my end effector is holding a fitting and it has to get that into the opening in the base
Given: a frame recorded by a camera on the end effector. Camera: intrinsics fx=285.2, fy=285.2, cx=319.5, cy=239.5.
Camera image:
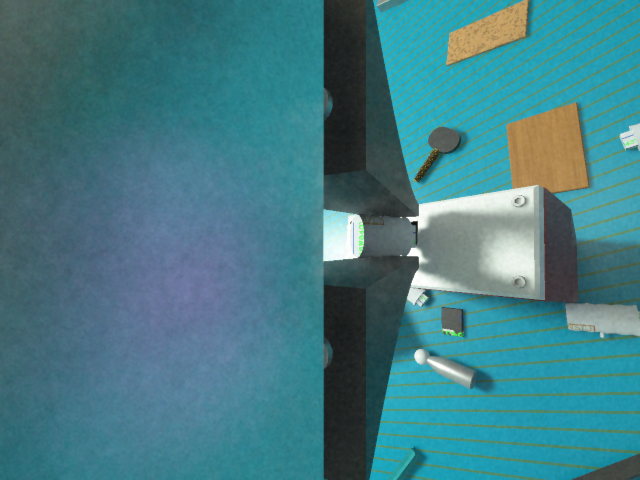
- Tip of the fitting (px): [411, 236]
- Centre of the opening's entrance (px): [412, 233]
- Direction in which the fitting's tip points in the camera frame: [0.78, 0.00, 0.63]
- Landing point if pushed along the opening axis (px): [415, 237]
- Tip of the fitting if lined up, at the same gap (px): [408, 231]
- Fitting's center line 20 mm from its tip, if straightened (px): [384, 229]
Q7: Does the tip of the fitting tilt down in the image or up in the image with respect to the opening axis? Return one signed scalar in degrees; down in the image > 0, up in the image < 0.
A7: -7.8
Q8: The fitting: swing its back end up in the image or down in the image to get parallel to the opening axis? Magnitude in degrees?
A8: 7.8° up
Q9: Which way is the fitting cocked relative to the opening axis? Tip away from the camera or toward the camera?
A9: Away
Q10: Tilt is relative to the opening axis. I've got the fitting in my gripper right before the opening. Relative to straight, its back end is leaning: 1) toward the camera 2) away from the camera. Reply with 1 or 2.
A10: 1
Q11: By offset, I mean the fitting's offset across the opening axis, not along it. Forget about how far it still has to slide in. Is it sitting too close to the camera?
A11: Yes
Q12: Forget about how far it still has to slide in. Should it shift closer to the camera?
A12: No
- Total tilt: 8.3°
